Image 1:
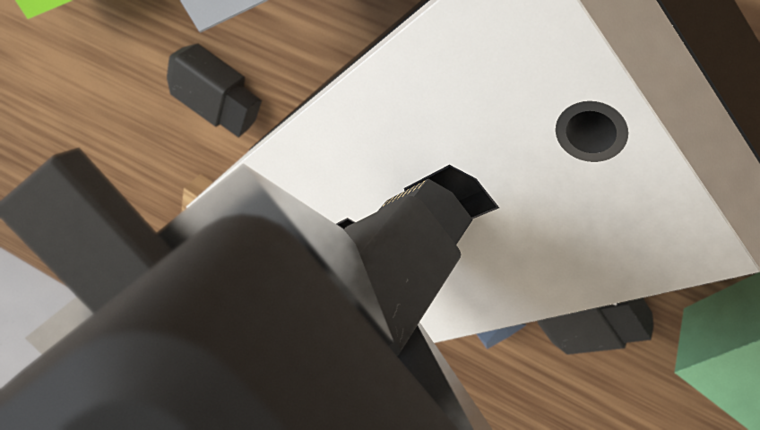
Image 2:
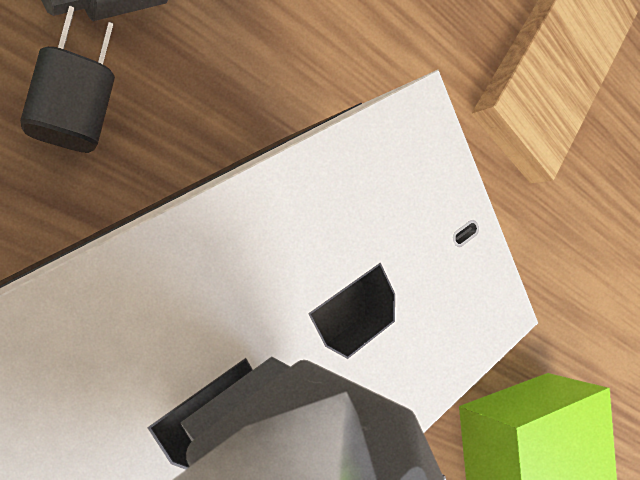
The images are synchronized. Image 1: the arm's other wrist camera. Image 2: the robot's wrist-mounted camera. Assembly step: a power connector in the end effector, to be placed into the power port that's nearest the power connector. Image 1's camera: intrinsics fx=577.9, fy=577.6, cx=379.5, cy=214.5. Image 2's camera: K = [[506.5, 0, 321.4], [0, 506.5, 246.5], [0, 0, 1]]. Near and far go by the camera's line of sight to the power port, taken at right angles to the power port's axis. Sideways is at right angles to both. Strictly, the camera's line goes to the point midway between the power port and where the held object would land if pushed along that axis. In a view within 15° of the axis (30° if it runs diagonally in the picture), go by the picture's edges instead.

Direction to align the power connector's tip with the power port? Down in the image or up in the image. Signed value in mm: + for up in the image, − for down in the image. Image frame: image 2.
-1
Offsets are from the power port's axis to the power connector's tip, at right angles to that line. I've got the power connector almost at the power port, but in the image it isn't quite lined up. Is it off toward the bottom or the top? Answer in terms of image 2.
top
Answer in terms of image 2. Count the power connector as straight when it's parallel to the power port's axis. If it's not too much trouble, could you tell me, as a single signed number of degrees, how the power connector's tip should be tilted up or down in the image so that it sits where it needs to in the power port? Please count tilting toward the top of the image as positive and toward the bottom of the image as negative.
-2.7°
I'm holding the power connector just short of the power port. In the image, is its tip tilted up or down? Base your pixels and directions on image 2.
Up
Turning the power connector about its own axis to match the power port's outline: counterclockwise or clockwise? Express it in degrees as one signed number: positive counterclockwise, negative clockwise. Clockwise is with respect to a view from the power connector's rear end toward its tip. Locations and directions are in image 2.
0.0
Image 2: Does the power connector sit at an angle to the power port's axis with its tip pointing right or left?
Left
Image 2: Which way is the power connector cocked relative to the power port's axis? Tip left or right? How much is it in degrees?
Left, 1.6°
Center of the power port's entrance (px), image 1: (444, 200)
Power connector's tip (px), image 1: (424, 211)
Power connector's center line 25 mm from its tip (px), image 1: (375, 273)
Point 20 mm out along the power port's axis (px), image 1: (412, 251)
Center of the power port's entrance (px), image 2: (216, 420)
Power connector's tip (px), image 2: (243, 414)
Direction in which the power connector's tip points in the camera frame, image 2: [-0.51, -0.04, 0.86]
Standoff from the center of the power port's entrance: 3 mm
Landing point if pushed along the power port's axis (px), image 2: (237, 410)
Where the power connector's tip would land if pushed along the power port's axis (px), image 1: (429, 203)
